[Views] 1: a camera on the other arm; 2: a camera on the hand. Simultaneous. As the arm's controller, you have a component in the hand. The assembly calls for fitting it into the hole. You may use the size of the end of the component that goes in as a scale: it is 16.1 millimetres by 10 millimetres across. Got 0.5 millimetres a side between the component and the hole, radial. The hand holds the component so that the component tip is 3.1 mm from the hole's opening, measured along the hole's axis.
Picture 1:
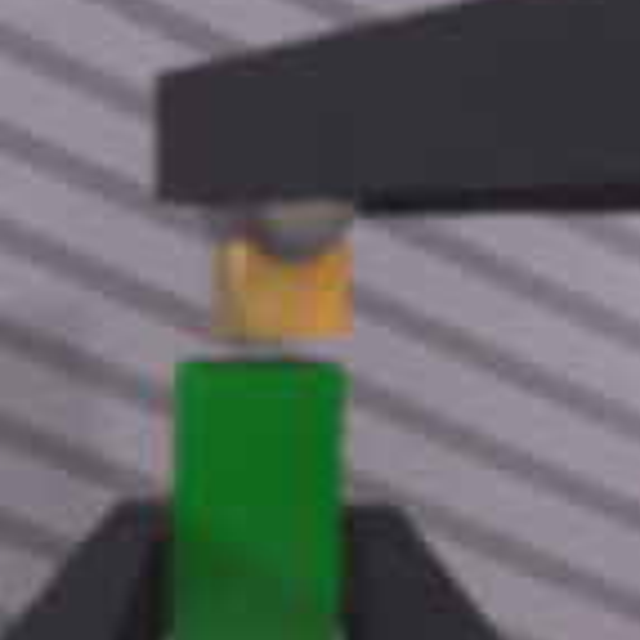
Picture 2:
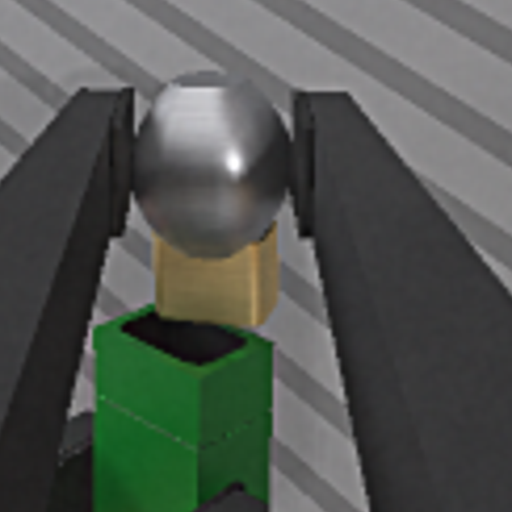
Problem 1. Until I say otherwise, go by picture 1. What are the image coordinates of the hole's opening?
x=261, y=362
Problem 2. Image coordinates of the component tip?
x=281, y=336
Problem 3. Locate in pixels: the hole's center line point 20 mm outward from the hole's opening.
x=264, y=203
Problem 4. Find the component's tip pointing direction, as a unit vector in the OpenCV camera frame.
[0.03, 0.99, 0.15]
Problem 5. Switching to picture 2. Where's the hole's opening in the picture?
x=182, y=334
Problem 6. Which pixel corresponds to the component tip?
x=218, y=308
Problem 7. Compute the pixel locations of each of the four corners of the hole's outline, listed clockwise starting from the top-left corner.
x=111, y=327, x=168, y=303, x=254, y=341, x=198, y=369
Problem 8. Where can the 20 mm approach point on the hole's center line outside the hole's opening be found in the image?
x=183, y=199
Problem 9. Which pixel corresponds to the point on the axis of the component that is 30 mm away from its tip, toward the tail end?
x=209, y=103
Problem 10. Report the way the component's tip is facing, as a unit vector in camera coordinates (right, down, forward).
[0.04, 0.98, 0.18]
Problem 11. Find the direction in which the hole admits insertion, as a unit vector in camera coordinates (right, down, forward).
[-0.01, 0.98, 0.20]
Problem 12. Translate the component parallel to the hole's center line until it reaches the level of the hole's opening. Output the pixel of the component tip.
x=217, y=329
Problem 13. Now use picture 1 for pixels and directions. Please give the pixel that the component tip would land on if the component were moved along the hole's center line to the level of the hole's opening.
x=280, y=360
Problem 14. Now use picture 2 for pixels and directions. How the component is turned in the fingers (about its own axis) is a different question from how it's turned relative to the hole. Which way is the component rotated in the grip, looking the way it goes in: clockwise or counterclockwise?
clockwise
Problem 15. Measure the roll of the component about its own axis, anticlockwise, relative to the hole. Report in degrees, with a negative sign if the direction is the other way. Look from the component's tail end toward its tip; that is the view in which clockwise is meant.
26
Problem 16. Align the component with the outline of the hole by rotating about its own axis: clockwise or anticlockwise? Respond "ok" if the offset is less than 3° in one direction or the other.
clockwise
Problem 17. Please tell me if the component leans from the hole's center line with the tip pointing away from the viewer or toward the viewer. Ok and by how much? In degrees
toward, 1°
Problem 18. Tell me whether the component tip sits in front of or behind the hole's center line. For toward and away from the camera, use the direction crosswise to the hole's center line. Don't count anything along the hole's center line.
behind
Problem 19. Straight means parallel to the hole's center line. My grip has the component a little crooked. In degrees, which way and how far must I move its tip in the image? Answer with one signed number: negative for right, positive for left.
3°
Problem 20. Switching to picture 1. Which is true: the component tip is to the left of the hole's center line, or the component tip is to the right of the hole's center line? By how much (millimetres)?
right, 2 mm
